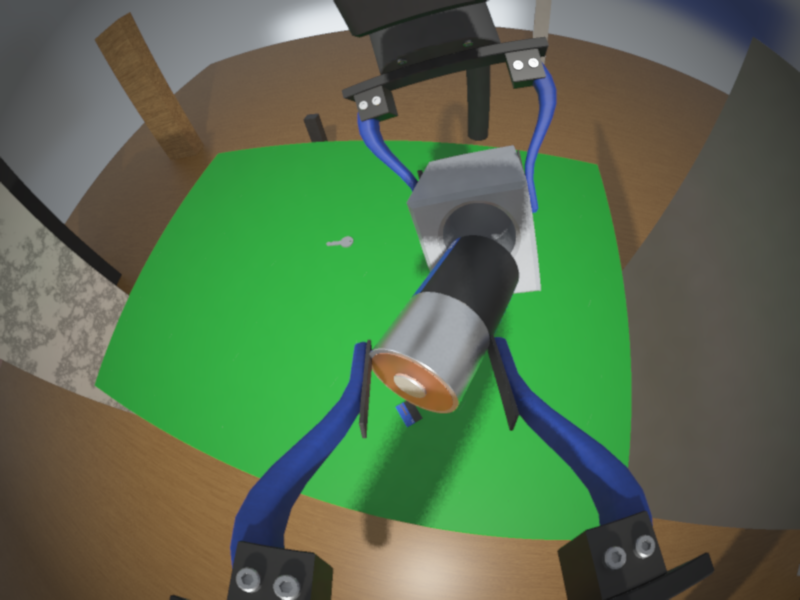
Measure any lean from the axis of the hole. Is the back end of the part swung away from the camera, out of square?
Yes
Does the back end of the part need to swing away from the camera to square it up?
No
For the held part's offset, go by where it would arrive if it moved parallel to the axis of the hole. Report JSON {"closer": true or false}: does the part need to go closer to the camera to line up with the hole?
{"closer": true}
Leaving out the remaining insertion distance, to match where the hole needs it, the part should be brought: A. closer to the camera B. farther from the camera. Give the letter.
A
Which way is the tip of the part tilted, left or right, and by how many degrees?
Right, 19 degrees
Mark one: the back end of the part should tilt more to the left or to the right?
right
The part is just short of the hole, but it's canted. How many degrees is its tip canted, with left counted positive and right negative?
-19°
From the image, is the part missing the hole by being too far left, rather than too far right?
No
